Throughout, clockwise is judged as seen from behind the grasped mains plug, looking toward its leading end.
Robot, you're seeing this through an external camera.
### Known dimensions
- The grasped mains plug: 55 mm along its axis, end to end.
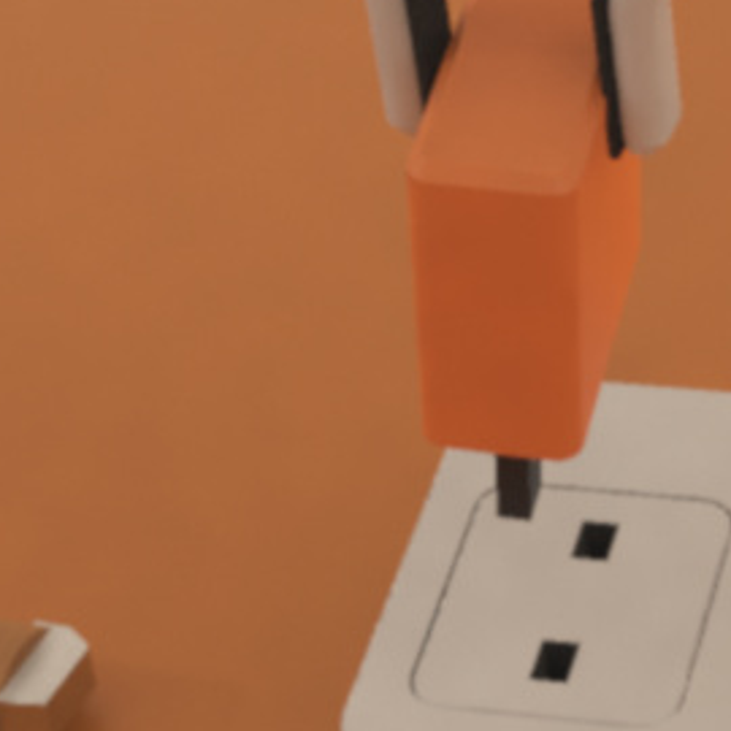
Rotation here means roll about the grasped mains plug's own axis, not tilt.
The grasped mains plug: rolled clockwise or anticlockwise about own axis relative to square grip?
anticlockwise
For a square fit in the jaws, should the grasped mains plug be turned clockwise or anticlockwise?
clockwise
